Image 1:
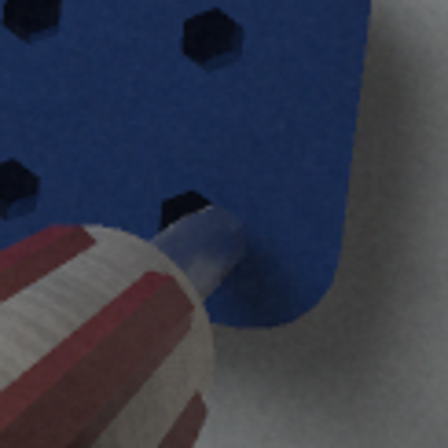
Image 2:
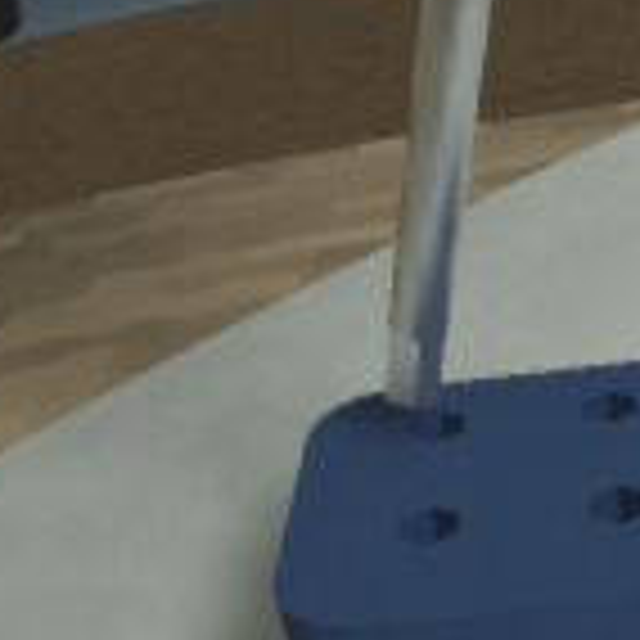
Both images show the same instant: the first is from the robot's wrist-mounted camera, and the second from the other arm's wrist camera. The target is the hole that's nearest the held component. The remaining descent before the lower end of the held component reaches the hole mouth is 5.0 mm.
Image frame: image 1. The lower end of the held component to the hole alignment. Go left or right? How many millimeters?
2.3 mm left

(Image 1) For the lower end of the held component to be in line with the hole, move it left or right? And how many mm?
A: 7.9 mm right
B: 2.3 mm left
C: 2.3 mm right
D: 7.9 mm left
B

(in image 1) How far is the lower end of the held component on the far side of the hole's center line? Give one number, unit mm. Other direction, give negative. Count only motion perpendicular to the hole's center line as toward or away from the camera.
0.8

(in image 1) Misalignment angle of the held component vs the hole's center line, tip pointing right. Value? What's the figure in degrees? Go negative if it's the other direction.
11

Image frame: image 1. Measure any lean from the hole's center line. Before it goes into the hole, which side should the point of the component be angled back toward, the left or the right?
It should be angled back toward the left.

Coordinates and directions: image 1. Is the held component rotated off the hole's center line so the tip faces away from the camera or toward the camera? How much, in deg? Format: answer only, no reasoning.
11 deg away

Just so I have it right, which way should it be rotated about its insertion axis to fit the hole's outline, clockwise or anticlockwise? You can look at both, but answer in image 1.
Clockwise

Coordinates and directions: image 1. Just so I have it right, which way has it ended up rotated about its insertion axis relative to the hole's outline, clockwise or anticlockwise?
Anticlockwise
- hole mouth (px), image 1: (190, 222)
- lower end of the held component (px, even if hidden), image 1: (216, 234)
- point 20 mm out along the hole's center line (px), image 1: (206, 271)
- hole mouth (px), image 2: (437, 426)
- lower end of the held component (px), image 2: (411, 395)
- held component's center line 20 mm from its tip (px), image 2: (426, 251)
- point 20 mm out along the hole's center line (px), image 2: (411, 280)
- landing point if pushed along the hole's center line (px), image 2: (417, 430)
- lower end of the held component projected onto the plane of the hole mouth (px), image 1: (211, 223)

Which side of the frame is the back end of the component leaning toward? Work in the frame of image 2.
Right

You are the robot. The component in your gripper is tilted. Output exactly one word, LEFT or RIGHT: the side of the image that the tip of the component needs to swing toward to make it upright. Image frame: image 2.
RIGHT
